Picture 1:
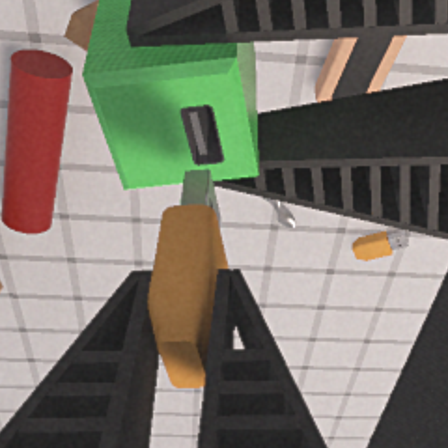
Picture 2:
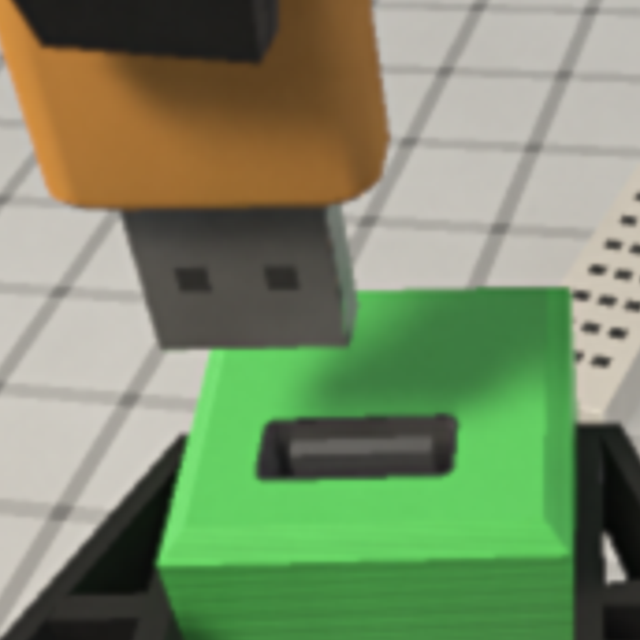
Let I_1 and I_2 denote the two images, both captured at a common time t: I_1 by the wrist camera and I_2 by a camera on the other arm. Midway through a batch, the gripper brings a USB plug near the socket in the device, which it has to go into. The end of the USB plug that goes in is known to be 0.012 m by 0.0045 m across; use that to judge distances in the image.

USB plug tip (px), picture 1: [203, 194]
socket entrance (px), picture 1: [203, 136]
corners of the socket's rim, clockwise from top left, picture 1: [181, 109], [210, 106], [223, 161], [195, 164]
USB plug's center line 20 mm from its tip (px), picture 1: [193, 279]
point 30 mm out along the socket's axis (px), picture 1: [197, 257]
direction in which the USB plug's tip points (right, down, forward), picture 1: [-0.01, -0.76, 0.65]
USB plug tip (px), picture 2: [260, 329]
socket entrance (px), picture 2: [357, 447]
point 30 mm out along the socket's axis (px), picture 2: [279, 61]
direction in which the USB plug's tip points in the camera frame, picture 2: [0.01, 0.73, 0.68]
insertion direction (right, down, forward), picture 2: [0.01, 0.70, 0.72]
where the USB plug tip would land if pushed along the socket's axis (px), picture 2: [289, 444]
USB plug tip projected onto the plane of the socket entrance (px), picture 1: [205, 156]

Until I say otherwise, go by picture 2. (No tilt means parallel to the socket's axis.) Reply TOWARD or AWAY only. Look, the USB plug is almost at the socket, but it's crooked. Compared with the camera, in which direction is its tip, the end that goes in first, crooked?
TOWARD

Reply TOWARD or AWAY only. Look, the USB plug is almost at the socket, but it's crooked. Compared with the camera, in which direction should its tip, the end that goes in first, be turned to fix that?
AWAY

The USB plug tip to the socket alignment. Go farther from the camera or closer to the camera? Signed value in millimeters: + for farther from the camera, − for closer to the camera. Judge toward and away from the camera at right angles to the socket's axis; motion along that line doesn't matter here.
-1.7

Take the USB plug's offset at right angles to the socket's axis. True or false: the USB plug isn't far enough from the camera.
False

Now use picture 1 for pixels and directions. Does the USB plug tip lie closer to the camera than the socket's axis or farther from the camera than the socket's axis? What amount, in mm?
4.7 mm farther

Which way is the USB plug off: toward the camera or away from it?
Away from the camera, 4.7 mm.
